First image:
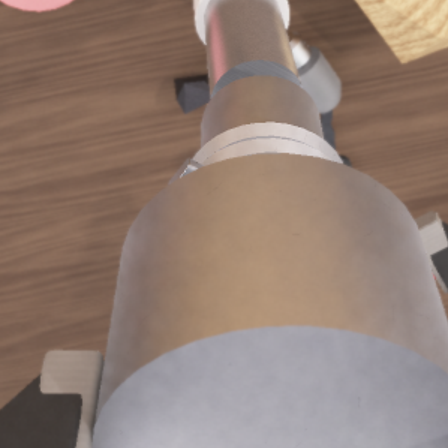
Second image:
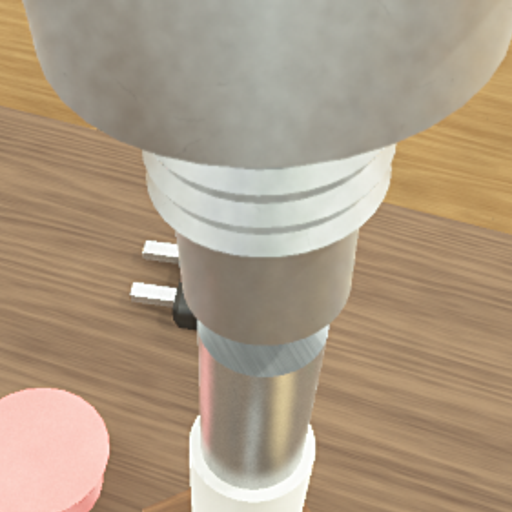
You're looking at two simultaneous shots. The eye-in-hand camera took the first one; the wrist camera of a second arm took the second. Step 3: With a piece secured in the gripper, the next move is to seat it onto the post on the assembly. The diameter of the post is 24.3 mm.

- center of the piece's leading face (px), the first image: (260, 125)
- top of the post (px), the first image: (257, 100)
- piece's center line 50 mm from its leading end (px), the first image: (271, 273)
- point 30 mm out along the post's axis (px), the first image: (270, 172)
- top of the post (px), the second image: (262, 322)
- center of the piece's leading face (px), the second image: (266, 279)
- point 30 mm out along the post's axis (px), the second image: (273, 204)
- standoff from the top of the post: 11.7 mm
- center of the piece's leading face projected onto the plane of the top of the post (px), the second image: (262, 320)
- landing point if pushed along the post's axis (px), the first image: (256, 99)
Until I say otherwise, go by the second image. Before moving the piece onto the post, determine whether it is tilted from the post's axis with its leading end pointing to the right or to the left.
right
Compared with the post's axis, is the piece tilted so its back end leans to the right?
no
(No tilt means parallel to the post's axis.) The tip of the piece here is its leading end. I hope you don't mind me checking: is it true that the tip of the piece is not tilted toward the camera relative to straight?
No
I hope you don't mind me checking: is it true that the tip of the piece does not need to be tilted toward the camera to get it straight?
Yes
